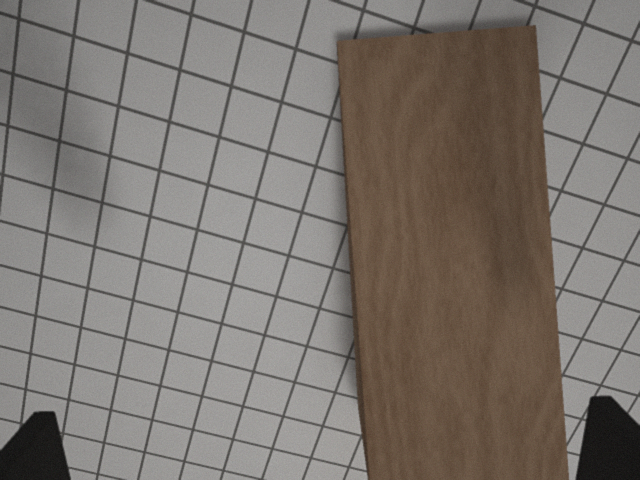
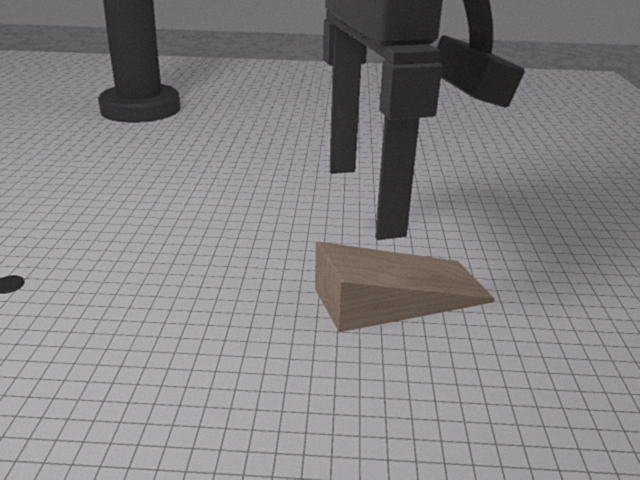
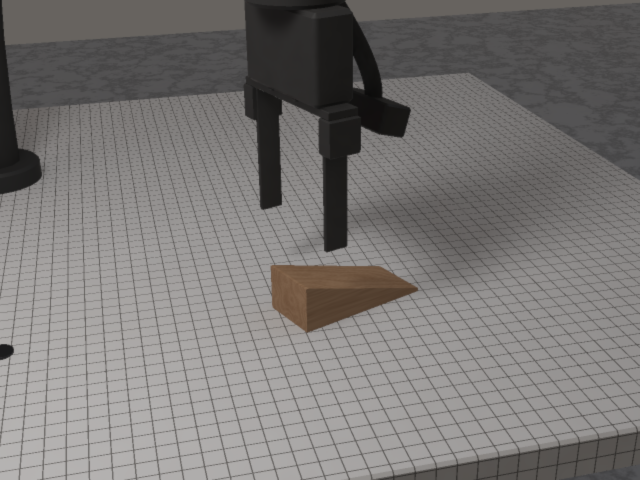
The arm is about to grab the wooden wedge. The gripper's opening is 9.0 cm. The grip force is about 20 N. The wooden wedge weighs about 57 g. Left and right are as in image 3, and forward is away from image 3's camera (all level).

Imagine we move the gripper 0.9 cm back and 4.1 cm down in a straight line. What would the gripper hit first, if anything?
The wooden wedge
